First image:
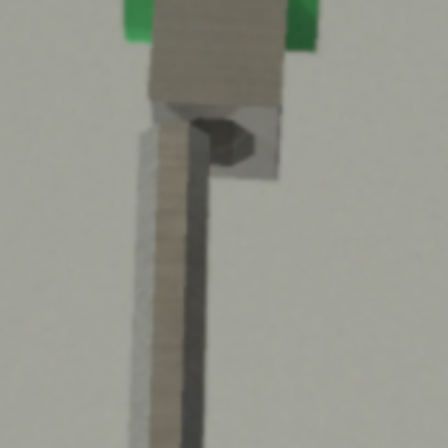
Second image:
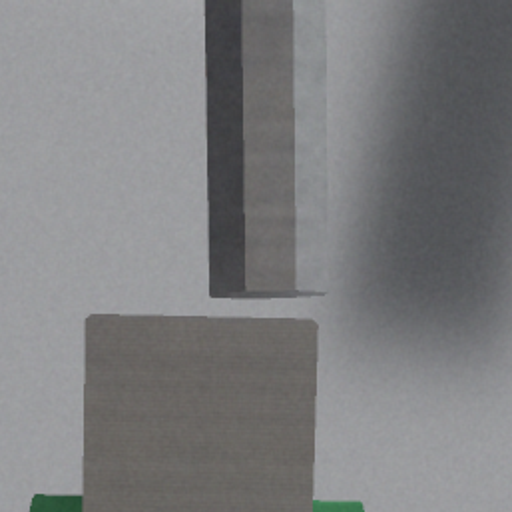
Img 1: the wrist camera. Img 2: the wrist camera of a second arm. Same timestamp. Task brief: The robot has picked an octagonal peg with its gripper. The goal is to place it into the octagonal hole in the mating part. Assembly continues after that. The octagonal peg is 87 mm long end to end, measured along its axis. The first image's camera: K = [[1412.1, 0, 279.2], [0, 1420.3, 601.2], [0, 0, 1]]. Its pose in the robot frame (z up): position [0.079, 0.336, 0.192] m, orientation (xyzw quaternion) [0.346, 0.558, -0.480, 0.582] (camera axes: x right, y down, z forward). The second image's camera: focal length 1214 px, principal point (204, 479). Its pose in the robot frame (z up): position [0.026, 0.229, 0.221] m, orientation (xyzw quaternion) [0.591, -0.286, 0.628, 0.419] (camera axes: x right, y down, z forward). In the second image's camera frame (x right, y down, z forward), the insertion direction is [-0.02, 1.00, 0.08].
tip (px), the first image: (175, 143)
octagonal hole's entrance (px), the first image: (215, 142)
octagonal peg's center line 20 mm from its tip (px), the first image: (171, 292)
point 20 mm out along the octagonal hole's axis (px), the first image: (206, 288)
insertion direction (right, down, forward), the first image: [0.04, -0.96, 0.28]
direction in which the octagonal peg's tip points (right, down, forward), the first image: [0.00, -0.96, 0.28]
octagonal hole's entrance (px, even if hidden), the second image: (201, 321)
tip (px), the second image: (267, 294)
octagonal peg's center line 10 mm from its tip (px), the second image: (265, 155)
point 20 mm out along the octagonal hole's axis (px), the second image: (207, 47)
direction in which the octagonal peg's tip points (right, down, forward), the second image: [0.02, 1.00, 0.08]
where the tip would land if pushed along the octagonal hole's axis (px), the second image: (266, 321)
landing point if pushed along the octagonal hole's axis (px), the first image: (176, 130)
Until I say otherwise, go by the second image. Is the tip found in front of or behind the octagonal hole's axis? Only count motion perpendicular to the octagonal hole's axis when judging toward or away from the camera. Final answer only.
in front
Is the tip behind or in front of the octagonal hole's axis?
in front
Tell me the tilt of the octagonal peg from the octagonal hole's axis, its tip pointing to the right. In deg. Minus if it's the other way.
+2
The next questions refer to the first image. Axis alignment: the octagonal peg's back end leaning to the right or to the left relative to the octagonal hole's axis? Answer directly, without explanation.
right
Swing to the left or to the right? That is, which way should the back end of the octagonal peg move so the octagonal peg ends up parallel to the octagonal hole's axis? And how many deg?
2° left
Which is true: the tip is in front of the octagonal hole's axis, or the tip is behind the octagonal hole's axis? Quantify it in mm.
1.8 mm in front
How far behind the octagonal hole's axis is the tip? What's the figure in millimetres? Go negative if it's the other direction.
-1.8
